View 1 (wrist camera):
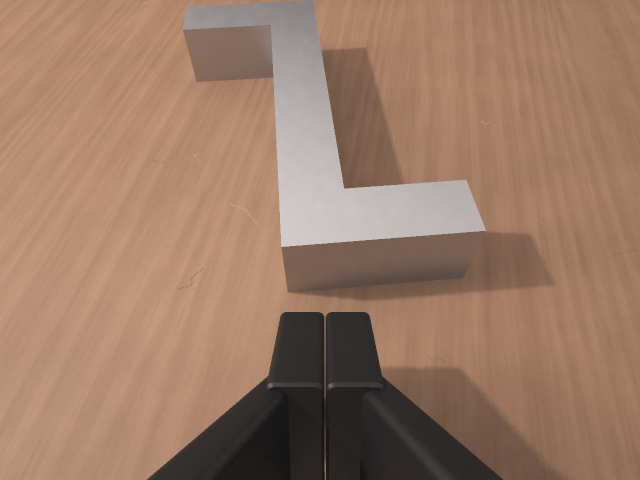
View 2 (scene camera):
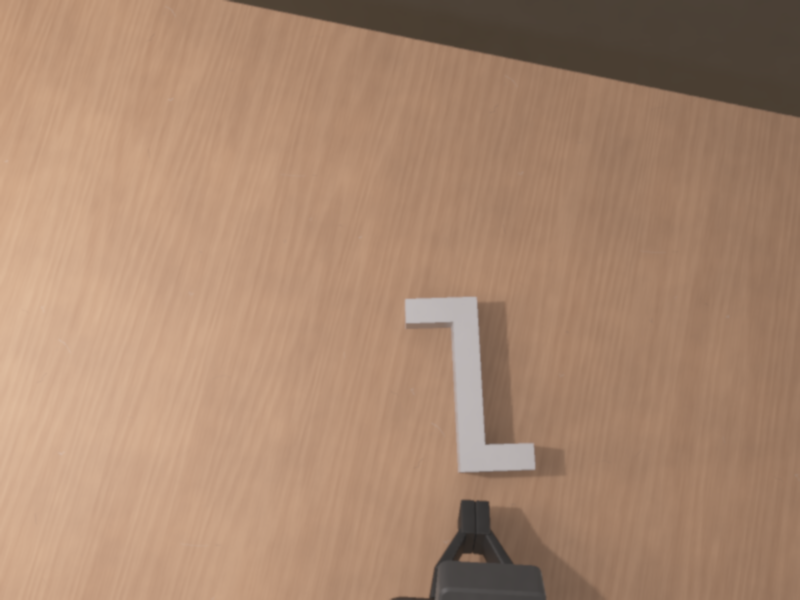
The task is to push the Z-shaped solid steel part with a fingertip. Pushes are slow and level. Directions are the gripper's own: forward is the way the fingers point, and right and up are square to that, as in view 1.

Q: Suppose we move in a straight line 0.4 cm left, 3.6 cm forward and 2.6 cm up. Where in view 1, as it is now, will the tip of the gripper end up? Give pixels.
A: [311, 208]

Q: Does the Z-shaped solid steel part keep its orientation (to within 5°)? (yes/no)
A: yes
